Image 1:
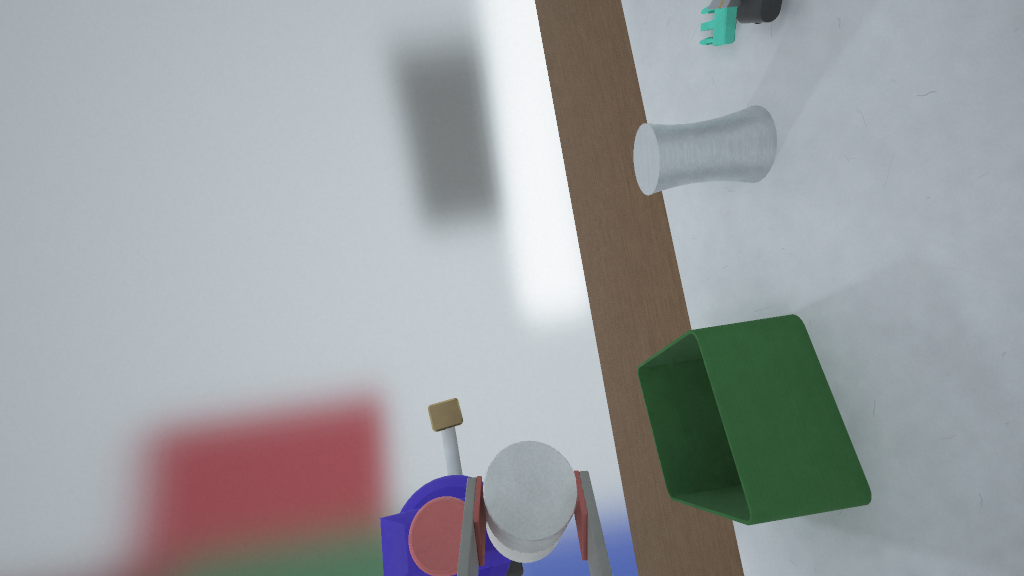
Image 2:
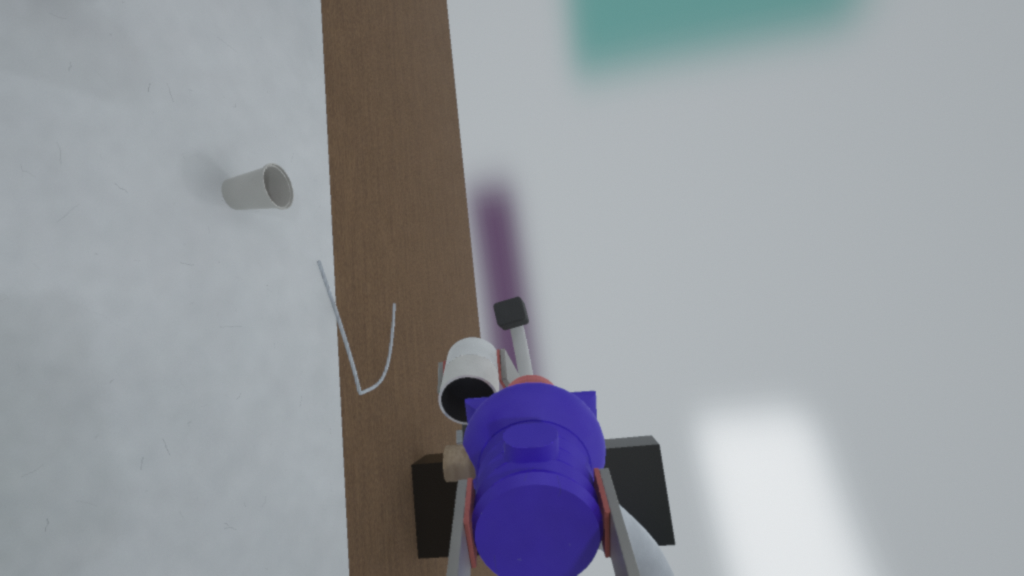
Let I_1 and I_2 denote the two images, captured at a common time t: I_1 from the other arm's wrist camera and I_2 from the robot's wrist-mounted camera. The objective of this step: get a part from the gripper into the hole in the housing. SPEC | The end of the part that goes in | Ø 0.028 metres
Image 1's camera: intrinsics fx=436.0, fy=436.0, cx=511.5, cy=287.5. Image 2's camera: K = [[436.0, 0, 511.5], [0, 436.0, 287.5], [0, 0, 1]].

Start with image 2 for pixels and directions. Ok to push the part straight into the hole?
No. Swing the part's back end 3 deg right and 7 deg to the far side, pivoting on its tip. Shift the part 32 mm left and 5 mm to the far side. Then guide it straight in.
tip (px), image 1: (443, 534)
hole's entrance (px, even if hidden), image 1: (524, 517)
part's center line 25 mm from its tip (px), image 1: (449, 538)
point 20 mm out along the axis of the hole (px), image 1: (522, 528)
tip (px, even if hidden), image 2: (531, 396)
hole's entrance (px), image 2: (468, 400)
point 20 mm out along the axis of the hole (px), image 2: (465, 426)
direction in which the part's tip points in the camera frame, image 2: [0.02, -0.26, 0.97]
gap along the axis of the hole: 4 mm
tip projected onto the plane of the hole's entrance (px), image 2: (530, 392)
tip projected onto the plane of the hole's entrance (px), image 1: (442, 532)
